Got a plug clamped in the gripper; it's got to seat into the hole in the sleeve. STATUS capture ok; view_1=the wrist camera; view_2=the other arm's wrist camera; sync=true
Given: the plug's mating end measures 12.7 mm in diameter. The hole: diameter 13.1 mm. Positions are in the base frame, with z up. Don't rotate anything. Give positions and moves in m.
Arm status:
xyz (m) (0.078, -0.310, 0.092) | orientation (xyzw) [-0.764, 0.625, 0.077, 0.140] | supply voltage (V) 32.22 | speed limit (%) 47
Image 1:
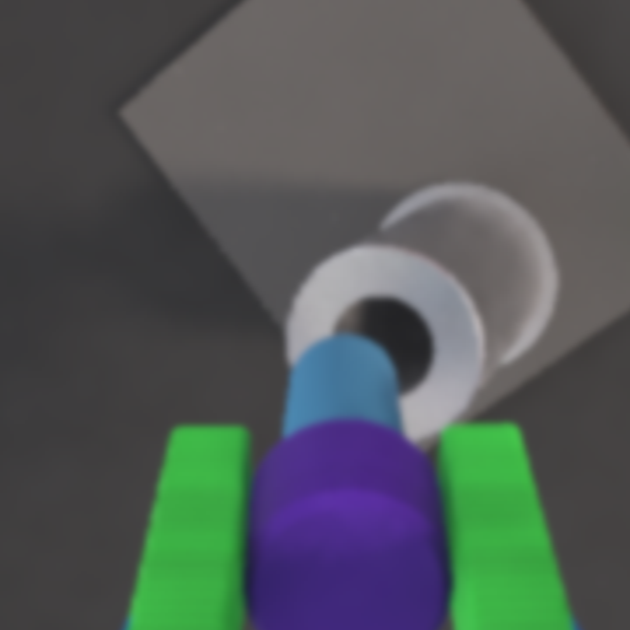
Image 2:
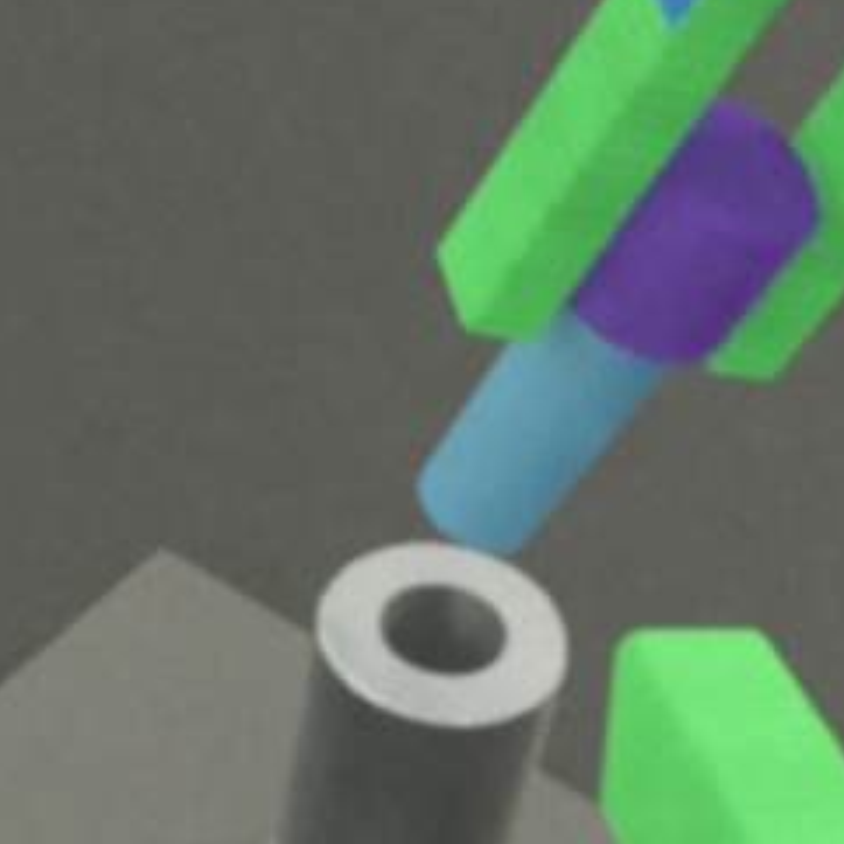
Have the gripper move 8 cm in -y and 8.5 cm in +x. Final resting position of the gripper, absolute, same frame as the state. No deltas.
(0.163, -0.390, 0.092)

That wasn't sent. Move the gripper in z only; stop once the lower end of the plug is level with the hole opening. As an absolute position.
(0.078, -0.310, 0.075)
